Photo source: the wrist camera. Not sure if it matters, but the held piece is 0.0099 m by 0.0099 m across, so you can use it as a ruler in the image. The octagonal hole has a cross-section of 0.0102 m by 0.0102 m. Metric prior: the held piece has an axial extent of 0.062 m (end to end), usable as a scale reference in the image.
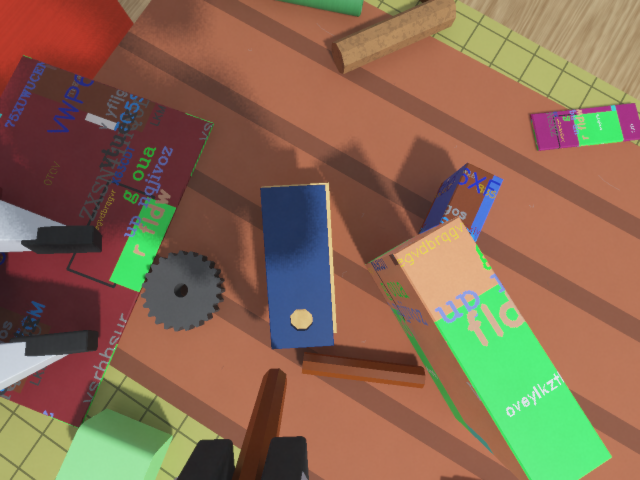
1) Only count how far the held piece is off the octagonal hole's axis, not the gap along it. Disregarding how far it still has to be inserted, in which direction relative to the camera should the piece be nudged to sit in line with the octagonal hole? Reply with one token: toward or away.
toward
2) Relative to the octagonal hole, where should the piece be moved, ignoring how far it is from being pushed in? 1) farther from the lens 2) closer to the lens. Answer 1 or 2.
2
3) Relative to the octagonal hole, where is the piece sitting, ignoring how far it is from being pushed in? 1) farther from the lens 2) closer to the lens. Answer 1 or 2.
1
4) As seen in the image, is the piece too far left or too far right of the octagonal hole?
Too far left
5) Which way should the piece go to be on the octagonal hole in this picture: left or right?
right
